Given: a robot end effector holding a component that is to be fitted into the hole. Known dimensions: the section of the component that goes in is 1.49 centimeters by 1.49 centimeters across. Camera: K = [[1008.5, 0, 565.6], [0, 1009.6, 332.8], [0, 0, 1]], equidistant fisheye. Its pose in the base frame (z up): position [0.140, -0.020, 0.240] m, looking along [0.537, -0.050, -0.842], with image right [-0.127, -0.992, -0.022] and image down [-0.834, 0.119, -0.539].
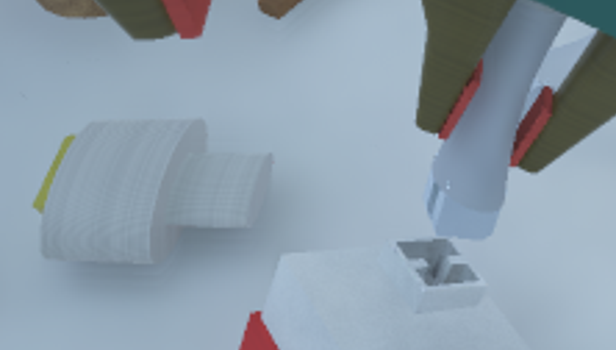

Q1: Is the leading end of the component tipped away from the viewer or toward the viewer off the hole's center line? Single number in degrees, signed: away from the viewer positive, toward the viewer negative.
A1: -4

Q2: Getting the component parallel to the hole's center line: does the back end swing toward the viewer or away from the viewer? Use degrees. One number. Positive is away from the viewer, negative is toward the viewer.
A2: -4

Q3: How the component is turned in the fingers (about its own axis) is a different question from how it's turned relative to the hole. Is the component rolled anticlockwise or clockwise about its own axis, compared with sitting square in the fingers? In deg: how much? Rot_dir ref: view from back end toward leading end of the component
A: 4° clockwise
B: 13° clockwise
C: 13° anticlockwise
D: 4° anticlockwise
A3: C

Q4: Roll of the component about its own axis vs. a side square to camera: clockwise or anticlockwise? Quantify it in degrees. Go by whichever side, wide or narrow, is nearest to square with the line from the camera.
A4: Anticlockwise, 22°
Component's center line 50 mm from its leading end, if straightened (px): [535, 56]
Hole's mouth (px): [437, 261]

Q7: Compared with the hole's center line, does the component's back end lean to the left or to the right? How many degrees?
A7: Left, 7°

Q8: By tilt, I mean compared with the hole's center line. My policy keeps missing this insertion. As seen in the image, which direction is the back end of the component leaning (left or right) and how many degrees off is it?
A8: Left, 7 degrees

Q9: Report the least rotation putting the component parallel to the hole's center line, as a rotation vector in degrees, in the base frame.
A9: [5, -5, -4]
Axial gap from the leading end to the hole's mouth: 12 mm

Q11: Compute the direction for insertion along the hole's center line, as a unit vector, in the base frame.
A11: [-0.24, 0.48, -0.85]

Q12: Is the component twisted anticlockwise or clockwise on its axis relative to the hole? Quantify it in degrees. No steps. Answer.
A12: Clockwise, 20°

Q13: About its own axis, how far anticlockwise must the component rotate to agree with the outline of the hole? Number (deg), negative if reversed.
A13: +20

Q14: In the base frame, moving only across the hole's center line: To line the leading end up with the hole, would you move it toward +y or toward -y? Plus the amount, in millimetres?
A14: 0 mm
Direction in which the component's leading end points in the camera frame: [-0.32, 0.79, 0.52]

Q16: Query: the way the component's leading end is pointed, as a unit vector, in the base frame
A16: [-0.34, 0.39, -0.86]
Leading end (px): [453, 225]
